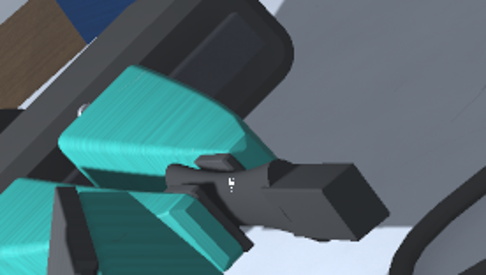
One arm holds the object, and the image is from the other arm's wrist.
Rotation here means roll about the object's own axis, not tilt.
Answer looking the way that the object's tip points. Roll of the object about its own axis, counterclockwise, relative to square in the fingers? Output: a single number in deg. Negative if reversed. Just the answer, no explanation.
+6
